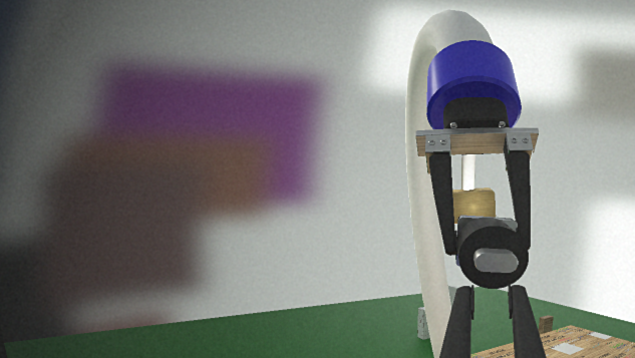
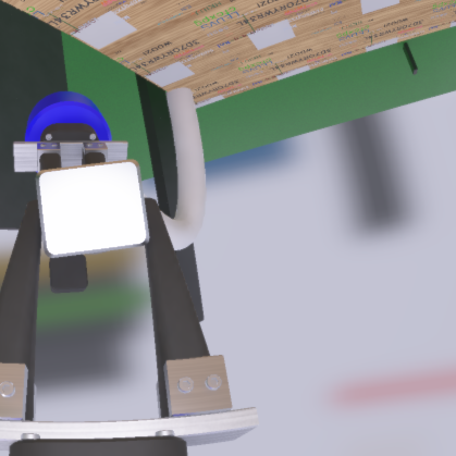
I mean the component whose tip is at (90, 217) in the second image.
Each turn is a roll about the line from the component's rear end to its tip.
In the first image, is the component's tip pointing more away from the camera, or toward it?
toward
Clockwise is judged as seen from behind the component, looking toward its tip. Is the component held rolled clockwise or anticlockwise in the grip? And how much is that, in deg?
6° anticlockwise
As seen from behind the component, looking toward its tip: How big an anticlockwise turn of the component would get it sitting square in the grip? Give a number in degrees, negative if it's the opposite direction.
-6
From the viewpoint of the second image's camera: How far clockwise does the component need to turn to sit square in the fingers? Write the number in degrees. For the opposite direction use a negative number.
6
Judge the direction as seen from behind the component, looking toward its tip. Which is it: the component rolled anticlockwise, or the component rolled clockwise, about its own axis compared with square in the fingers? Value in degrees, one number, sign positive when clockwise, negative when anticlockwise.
-6
